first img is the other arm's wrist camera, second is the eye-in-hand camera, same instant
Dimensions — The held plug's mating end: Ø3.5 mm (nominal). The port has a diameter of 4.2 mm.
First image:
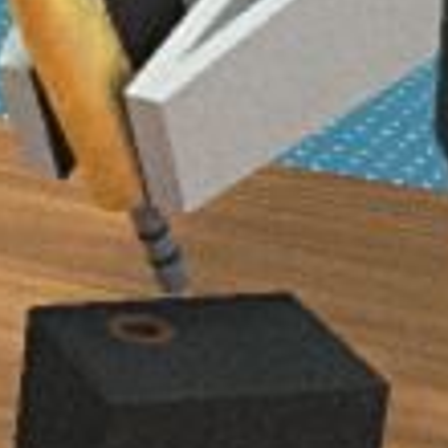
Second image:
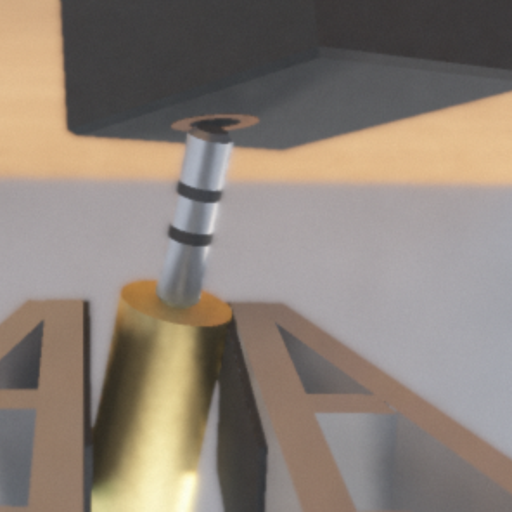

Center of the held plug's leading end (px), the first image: (178, 287)
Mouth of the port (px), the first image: (140, 329)
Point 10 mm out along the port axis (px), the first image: (150, 239)
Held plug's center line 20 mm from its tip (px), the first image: (113, 138)
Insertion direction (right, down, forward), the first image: [-0.09, 0.95, 0.31]
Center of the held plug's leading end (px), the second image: (212, 129)
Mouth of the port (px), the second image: (214, 122)
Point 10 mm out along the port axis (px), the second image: (223, 246)
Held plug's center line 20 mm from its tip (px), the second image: (161, 372)
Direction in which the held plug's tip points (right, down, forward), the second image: [0.18, -0.95, -0.25]
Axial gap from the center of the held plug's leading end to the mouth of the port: 2.1 mm
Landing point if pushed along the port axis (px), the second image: (210, 102)
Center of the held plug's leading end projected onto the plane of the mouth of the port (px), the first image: (176, 305)
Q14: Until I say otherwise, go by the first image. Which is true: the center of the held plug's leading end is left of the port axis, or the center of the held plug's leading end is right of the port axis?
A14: Right
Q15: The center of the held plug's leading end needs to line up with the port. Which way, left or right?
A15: Left
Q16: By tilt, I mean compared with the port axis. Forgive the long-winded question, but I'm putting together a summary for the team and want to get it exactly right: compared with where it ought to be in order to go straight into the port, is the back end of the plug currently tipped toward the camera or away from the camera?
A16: Toward
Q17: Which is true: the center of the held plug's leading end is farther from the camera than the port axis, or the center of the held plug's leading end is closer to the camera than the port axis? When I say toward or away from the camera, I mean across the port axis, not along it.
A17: Farther
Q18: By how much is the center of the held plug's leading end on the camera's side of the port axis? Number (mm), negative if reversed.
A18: -7.6
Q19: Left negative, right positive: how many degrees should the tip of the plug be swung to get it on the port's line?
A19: -24.6°
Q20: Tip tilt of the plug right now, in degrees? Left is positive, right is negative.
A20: -24.6°
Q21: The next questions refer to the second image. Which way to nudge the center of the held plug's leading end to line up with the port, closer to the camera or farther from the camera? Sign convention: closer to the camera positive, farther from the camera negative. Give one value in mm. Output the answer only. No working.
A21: -8.3
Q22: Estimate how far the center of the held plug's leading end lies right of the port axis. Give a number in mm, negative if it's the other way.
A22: -0.2
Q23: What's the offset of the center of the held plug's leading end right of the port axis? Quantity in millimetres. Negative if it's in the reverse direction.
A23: -0.2
